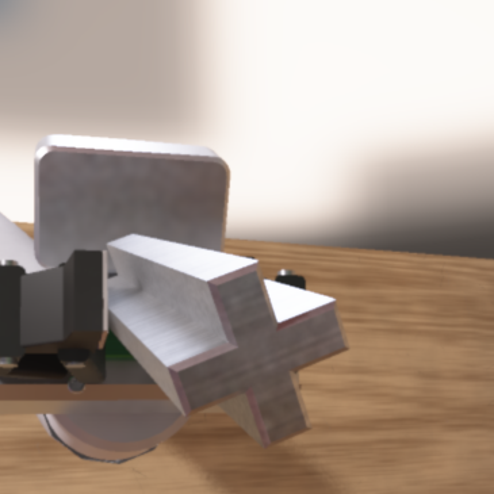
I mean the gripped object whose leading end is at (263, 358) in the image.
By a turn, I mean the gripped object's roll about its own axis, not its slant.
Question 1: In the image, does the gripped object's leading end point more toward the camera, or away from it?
Toward

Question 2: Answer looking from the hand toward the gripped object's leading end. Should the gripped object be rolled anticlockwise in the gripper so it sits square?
Yes

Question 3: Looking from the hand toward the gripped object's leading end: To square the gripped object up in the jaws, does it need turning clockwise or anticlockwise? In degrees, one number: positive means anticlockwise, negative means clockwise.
+22

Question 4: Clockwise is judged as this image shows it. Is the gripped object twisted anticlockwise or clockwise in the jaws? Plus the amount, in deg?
22 degrees anticlockwise

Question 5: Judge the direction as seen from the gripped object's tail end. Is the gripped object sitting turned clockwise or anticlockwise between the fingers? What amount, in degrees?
22 degrees clockwise
